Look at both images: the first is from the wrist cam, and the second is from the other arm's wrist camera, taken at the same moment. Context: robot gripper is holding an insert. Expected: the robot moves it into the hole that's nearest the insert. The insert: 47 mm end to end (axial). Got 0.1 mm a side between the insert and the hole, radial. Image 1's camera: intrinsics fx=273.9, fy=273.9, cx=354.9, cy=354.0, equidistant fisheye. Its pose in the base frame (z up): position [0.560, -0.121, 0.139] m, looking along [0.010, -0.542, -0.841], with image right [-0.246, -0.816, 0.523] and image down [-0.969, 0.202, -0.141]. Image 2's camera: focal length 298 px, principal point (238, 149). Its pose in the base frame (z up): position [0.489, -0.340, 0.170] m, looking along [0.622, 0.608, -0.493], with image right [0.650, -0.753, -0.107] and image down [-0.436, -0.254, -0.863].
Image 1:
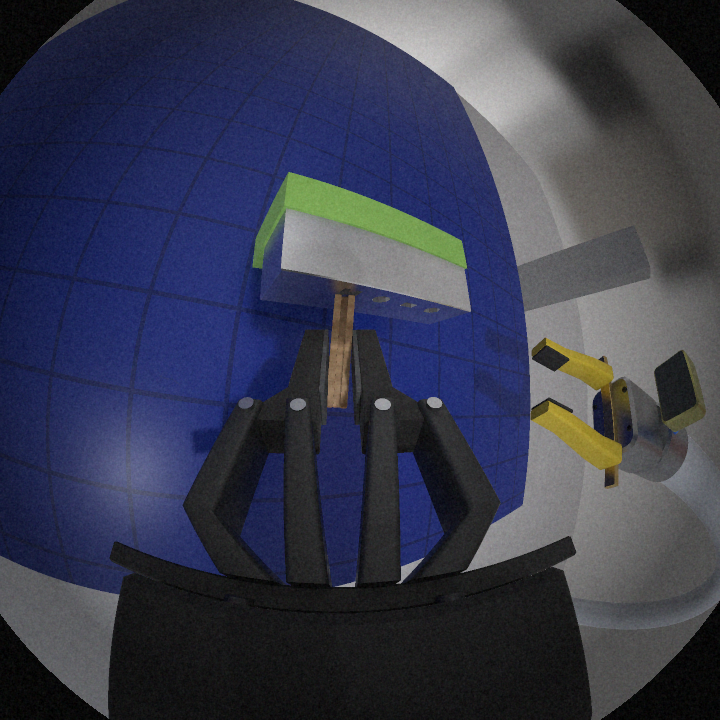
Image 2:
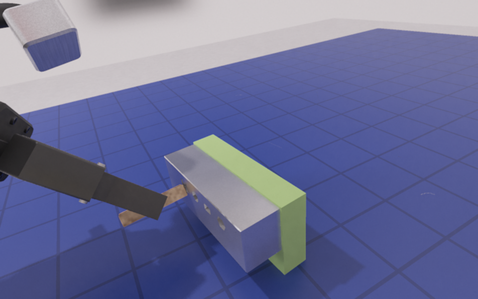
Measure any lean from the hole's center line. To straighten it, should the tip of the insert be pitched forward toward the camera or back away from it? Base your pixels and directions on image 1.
The tip should be pitched back away from the camera.
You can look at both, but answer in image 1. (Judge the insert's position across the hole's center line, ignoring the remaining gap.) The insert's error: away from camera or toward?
Away from the camera.
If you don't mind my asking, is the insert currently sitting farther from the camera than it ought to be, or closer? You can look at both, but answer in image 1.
farther
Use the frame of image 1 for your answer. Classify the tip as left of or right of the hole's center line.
left
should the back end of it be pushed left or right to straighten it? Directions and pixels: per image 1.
right
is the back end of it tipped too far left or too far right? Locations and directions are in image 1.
left
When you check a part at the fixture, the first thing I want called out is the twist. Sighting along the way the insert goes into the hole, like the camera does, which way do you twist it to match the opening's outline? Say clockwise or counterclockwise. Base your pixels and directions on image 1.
clockwise
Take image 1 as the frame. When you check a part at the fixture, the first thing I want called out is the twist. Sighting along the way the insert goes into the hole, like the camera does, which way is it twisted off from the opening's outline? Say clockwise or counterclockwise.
counterclockwise
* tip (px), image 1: (345, 297)
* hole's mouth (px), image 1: (349, 293)
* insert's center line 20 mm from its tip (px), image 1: (341, 342)
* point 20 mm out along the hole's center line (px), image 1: (350, 339)
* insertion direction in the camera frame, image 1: [-0.03, -0.99, 0.14]
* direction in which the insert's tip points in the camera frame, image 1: [0.07, -0.99, 0.11]
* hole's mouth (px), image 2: (184, 185)
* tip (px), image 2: (184, 189)
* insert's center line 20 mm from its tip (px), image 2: (158, 202)
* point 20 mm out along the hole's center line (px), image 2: (158, 197)
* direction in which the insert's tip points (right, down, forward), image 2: [0.85, -0.40, 0.35]
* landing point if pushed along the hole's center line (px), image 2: (185, 189)
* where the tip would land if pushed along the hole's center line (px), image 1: (345, 295)
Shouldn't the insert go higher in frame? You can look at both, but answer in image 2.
Yes
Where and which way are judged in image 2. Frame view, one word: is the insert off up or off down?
down
